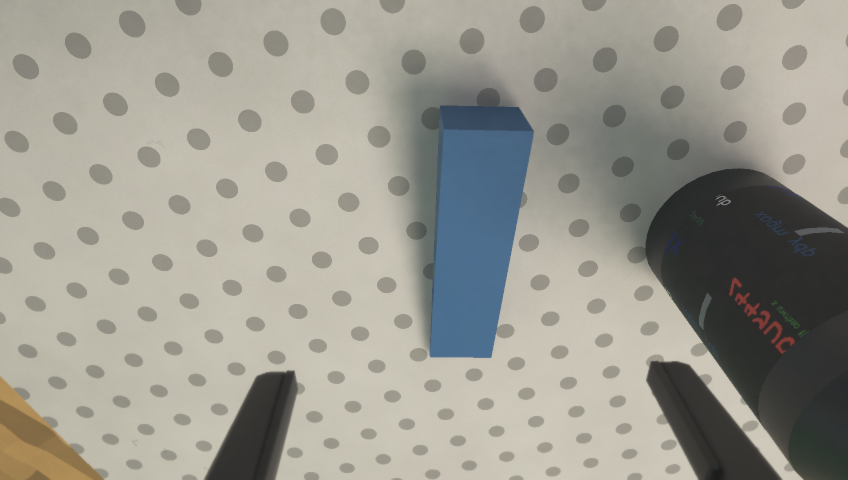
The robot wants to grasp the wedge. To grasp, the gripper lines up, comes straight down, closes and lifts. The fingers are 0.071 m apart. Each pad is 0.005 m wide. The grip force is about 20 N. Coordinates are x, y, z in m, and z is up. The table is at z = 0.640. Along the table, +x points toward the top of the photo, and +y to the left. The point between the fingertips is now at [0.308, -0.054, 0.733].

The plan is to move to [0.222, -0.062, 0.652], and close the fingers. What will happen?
The fingers miss it, and close on air.

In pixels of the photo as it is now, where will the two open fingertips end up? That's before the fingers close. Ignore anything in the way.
[378, 391] and [550, 386]

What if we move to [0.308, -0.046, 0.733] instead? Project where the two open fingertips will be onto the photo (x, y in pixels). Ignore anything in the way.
[257, 380] and [608, 371]

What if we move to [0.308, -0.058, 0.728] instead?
[323, 359] and [658, 350]

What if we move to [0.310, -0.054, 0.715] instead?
[310, 314] and [619, 307]
